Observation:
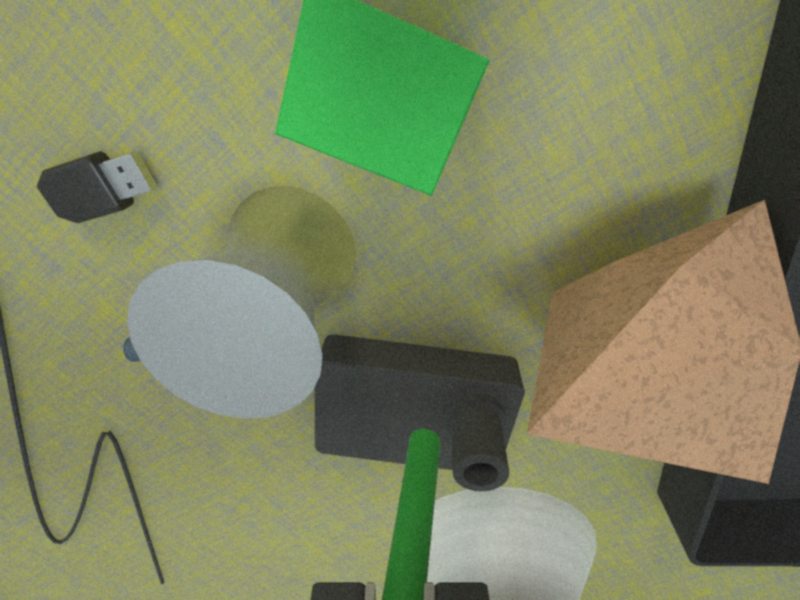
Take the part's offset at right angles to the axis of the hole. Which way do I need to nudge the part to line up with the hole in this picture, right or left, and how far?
Right, 17 mm

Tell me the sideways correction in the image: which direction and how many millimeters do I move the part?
Right, 17 mm

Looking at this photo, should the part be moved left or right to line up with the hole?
It should be moved right.

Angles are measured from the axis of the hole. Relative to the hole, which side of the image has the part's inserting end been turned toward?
Right

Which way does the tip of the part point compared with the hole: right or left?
Right

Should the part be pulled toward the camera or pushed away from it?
pushed

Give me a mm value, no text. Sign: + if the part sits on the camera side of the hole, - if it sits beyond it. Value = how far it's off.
17
